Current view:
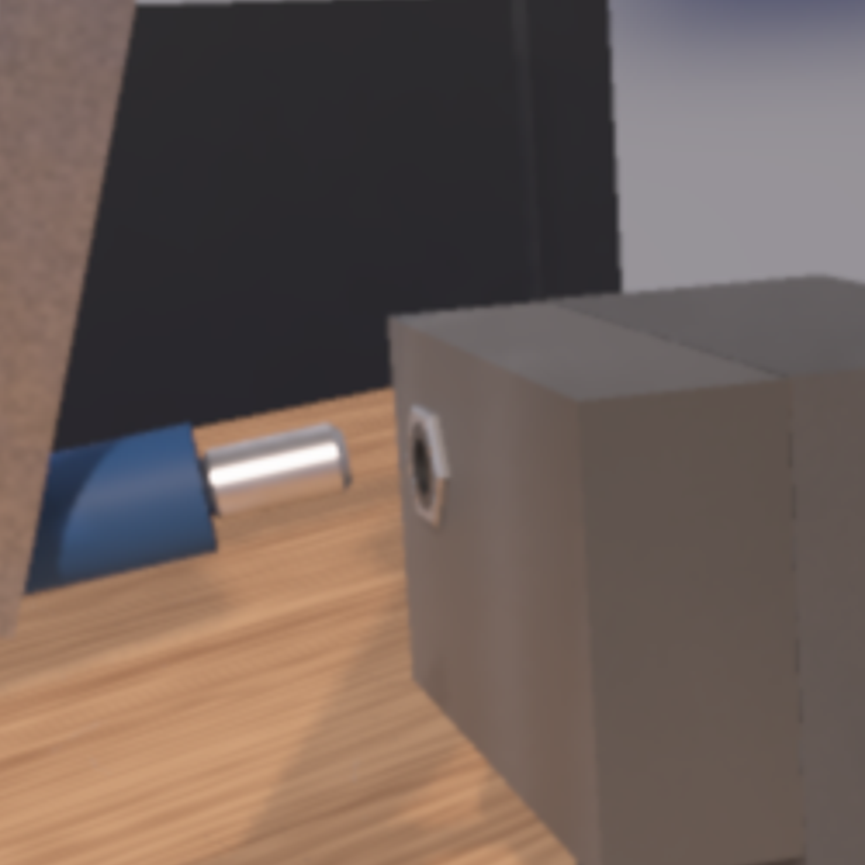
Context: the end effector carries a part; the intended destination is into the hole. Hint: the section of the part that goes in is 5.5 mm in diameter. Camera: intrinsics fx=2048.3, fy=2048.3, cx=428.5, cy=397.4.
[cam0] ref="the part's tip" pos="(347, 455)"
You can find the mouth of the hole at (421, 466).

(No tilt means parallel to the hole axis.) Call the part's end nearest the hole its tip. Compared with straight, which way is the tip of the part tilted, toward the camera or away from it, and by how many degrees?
Toward the camera, 9.7°
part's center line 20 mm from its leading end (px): (86, 514)
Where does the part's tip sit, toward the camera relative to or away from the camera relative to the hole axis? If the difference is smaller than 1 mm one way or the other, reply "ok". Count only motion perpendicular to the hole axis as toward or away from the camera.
toward
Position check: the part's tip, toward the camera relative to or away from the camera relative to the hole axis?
toward
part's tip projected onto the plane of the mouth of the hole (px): (556, 432)
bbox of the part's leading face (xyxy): [341, 431, 352, 480]
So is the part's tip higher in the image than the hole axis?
yes
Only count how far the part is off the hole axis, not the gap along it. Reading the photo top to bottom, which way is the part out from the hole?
Toward the top
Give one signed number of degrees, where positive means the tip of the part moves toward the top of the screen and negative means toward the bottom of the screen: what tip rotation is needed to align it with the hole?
-6.2
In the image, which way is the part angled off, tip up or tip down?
Tip up
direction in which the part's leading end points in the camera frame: [0.97, -0.22, 0.08]
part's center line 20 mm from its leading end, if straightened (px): (80, 485)
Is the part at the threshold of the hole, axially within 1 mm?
no
